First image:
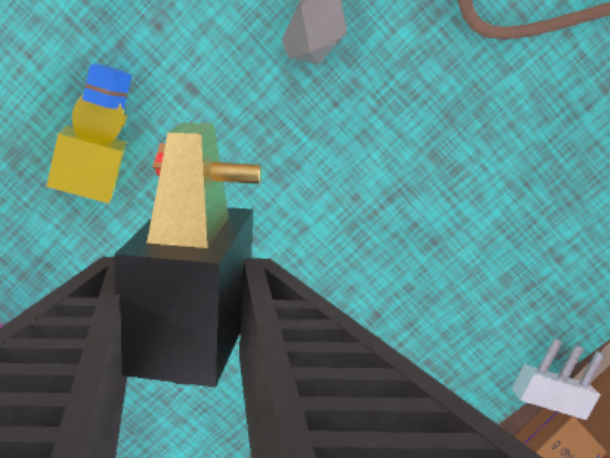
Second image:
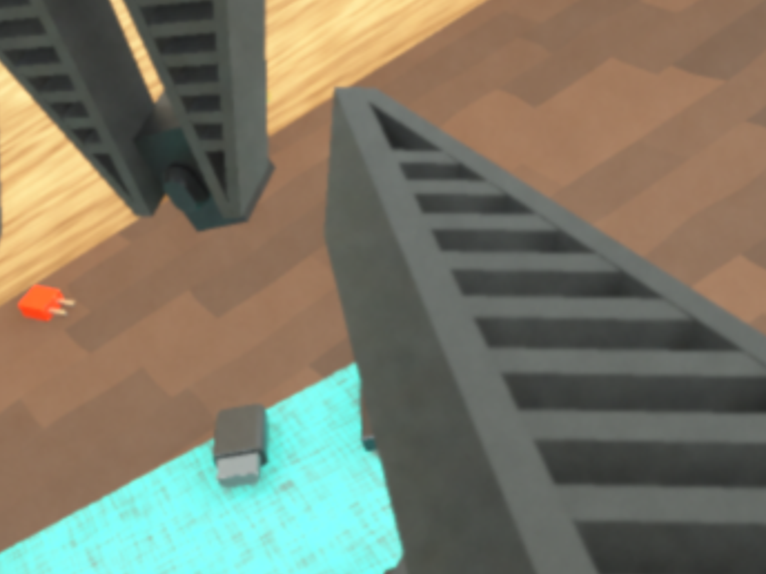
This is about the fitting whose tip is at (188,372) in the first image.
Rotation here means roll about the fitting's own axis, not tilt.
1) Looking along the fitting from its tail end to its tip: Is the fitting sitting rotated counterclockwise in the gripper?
no
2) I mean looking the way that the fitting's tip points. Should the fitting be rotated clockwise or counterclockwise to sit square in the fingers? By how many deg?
13 degrees counterclockwise
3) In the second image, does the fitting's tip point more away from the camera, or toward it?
toward
